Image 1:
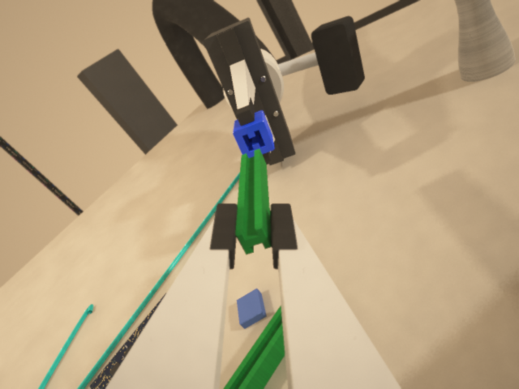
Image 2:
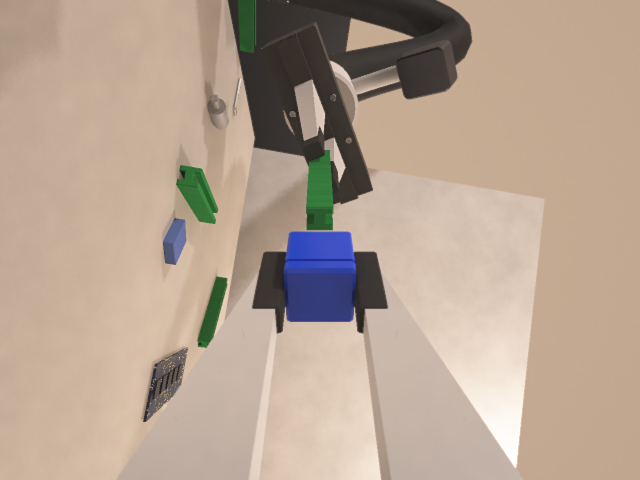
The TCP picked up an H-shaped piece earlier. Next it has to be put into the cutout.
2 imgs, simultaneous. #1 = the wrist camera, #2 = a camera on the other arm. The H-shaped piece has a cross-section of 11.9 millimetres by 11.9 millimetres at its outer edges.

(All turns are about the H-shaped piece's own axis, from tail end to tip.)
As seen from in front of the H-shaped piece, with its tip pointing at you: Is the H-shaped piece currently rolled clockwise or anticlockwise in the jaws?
Clockwise
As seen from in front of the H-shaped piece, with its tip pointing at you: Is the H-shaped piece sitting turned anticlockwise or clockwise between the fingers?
Clockwise
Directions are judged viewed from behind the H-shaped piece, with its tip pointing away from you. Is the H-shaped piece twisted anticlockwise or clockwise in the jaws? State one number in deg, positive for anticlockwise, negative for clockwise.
+22
